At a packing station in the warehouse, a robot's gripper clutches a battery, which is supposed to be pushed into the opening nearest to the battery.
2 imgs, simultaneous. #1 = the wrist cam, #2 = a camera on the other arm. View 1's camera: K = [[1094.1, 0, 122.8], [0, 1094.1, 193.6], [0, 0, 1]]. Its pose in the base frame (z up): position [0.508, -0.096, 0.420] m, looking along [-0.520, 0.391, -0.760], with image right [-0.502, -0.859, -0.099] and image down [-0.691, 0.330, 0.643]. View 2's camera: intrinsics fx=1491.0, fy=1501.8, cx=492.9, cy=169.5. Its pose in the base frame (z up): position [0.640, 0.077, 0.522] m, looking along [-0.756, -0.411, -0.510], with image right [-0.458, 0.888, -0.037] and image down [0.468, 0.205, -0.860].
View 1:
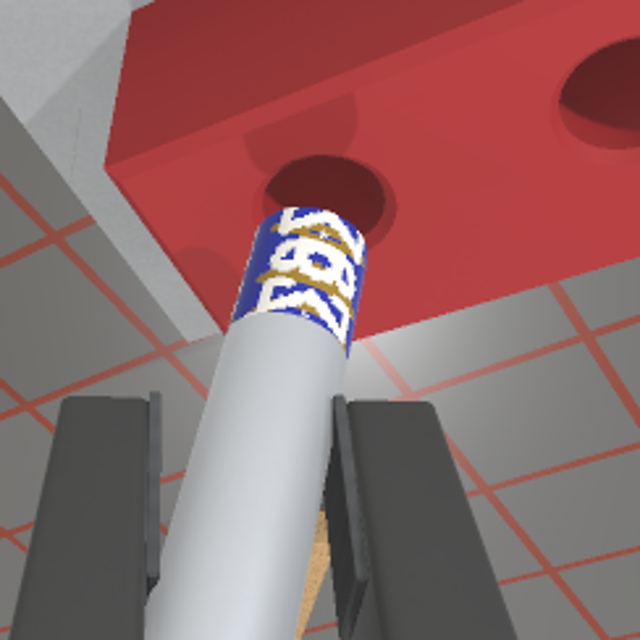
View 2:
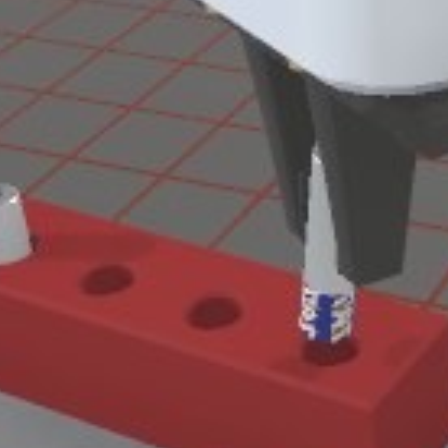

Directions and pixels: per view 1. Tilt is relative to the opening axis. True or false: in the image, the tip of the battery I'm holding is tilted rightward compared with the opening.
True
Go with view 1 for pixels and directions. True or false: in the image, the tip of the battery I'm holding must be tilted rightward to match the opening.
False
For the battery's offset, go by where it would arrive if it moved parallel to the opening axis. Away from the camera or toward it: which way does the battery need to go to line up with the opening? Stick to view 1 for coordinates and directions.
away
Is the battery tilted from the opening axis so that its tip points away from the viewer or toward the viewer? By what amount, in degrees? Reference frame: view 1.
Toward, 3 degrees
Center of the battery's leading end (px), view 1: (311, 245)
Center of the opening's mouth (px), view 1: (323, 210)
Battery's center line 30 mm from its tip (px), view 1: (242, 527)
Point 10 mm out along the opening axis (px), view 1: (328, 282)
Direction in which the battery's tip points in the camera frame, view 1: [0.29, -0.67, 0.68]
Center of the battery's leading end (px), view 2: (326, 325)
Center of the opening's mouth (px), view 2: (330, 344)
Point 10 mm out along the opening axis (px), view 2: (325, 304)
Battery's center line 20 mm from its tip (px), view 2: (333, 250)
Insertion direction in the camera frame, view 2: [0.04, 0.86, 0.51]
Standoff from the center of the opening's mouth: 6.2 mm
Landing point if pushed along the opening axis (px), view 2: (329, 350)
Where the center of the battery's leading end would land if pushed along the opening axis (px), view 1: (309, 201)
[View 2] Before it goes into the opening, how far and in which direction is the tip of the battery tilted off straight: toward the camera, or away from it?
9° away from the camera
